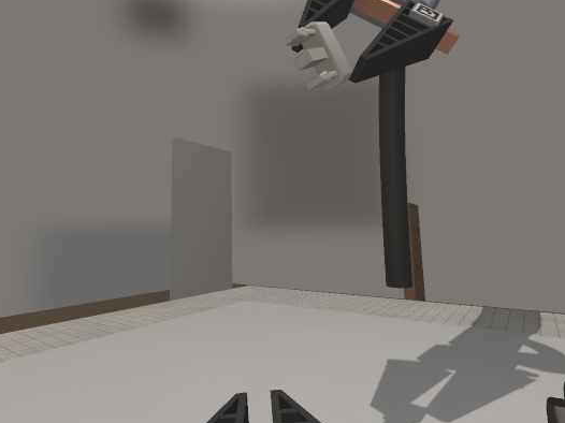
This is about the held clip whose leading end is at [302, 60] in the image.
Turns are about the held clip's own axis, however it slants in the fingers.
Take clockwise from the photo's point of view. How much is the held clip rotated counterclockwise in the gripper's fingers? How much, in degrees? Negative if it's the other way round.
-32.1
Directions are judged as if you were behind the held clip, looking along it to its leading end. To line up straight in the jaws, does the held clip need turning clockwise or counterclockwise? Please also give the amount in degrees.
Clockwise, 32.1°
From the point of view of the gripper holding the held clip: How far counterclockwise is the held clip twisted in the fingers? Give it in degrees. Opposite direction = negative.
32.1
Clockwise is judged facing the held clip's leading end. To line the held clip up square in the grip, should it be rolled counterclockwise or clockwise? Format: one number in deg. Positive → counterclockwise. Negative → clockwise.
32.1
